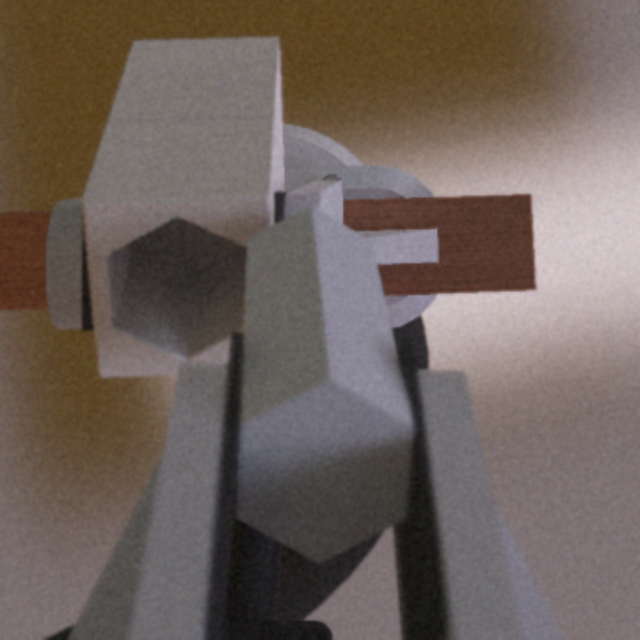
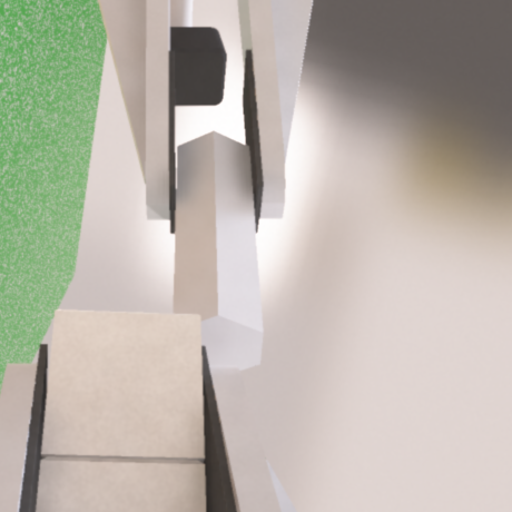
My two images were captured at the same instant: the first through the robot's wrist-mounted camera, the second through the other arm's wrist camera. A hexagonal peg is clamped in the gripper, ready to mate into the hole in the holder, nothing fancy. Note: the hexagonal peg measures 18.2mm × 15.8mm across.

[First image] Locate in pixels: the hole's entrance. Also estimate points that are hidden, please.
[182, 289]
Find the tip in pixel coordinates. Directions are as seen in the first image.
[308, 274]
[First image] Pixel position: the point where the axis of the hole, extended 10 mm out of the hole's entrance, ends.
[174, 334]
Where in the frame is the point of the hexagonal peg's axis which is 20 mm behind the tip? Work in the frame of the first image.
[313, 338]
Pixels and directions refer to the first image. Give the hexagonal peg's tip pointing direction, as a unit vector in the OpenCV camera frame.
[-0.10, -0.17, 0.98]
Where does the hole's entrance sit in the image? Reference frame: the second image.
[125, 347]
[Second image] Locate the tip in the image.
[217, 348]
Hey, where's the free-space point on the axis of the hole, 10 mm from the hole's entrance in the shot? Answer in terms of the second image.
[127, 296]
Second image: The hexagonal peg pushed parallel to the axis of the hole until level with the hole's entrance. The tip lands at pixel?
[217, 357]
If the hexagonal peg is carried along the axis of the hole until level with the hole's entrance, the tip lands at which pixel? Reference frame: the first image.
[308, 266]
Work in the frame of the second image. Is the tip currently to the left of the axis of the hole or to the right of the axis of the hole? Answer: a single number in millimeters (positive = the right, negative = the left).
+16.0
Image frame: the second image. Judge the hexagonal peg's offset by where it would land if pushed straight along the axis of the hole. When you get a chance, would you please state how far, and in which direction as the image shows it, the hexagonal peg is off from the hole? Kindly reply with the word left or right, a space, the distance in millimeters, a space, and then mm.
right 16.0 mm
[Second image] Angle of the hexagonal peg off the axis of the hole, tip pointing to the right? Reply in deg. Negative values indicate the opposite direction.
-1
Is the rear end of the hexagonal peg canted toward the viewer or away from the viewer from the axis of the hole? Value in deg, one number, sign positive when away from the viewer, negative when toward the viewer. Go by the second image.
+10
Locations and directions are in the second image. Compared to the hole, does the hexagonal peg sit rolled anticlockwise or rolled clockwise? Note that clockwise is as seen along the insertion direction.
Clockwise
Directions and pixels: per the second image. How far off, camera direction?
4.0 mm too far from the camera.
